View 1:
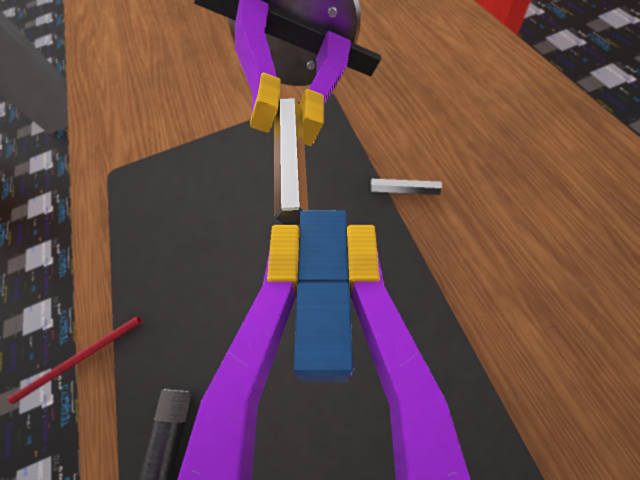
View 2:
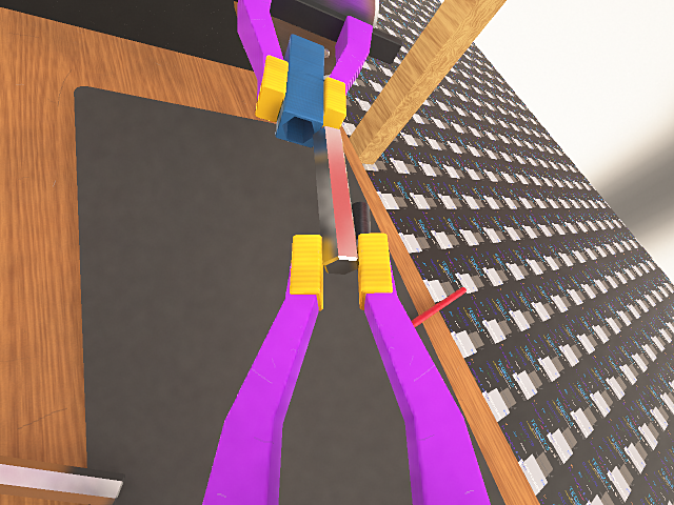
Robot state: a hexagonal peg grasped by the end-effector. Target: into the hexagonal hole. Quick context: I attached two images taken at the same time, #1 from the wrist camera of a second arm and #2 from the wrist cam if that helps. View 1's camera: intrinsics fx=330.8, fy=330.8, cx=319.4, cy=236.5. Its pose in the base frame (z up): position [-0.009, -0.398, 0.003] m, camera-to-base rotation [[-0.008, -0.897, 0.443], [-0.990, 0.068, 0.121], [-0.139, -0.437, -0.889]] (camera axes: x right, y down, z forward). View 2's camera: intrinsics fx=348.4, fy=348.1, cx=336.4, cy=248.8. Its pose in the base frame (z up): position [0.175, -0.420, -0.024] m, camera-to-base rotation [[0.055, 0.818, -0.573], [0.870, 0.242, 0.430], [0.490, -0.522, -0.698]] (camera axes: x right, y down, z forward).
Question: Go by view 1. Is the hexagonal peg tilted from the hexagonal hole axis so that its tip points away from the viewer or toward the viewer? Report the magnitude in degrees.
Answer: away, 1°
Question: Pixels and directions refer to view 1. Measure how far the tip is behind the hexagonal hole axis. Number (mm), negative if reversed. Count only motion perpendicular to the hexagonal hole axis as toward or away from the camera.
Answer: -1
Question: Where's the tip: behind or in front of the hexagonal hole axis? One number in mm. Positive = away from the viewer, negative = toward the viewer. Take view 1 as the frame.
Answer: -1
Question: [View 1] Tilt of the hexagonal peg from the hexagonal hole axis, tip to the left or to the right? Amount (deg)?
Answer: right, 4°
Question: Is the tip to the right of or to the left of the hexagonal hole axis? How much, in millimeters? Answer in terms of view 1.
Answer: left, 12 mm
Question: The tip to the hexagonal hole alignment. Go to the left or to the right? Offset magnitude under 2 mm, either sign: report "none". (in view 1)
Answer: right
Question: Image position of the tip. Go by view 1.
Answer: (291,217)
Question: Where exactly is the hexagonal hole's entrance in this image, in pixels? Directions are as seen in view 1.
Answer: (323,221)
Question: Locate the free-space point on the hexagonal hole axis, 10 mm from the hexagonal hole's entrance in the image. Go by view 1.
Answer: (323,200)
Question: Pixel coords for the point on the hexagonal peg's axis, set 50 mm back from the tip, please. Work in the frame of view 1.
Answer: (288,125)
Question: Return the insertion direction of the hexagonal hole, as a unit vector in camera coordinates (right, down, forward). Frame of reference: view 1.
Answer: [0.00, 0.86, -0.52]
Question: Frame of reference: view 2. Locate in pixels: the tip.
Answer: (327,137)
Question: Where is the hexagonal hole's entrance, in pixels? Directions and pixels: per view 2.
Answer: (298,130)
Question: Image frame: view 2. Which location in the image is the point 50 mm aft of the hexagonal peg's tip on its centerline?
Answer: (338,237)
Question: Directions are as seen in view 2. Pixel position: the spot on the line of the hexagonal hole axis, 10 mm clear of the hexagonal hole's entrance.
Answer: (297,147)
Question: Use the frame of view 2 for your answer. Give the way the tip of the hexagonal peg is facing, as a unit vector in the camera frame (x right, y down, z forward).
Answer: [-0.09, -0.86, 0.51]
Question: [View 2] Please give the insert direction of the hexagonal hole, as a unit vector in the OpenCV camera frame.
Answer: [-0.01, -0.86, 0.51]
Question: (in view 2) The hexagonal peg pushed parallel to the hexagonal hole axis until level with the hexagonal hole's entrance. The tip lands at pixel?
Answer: (327,136)
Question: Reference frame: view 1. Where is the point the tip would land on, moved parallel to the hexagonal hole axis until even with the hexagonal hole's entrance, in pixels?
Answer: (291,218)
